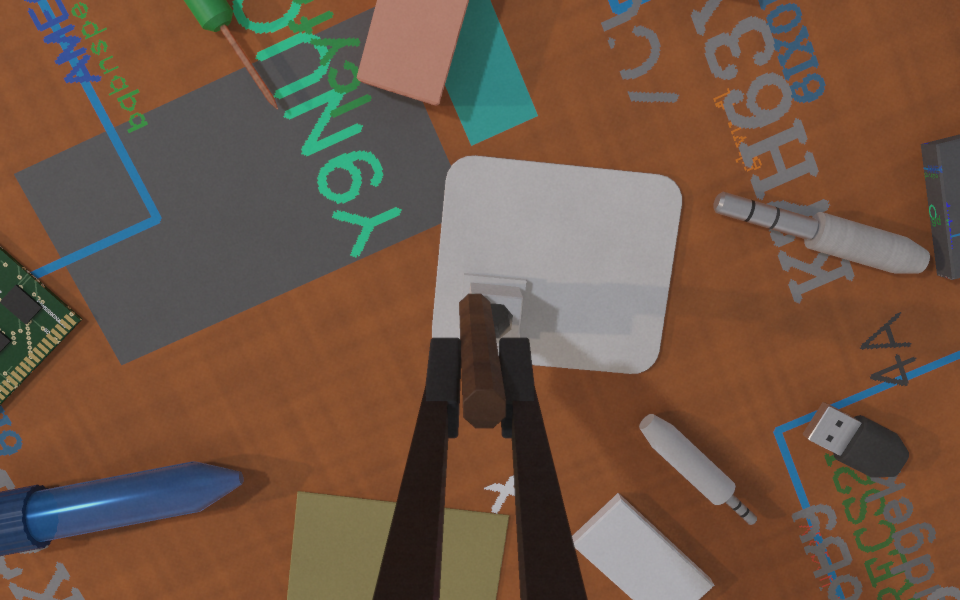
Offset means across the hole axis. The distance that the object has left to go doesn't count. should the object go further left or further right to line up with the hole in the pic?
further right
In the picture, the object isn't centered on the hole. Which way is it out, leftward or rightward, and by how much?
Leftward, 5 mm
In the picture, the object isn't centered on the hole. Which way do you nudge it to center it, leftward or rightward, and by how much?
Rightward, 5 mm
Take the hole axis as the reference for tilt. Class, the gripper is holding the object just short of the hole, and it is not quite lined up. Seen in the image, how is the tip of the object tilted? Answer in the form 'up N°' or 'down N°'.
up 6°
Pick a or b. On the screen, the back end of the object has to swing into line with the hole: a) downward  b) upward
b
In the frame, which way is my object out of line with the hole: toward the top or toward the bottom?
top
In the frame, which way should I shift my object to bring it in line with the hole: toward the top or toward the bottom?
bottom
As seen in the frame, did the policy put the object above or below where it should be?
Above
